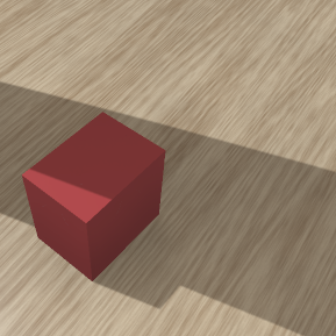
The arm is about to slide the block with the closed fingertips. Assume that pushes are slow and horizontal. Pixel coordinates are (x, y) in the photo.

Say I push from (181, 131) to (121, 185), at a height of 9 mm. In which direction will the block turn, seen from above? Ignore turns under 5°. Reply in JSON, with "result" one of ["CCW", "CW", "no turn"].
{"result": "no turn"}
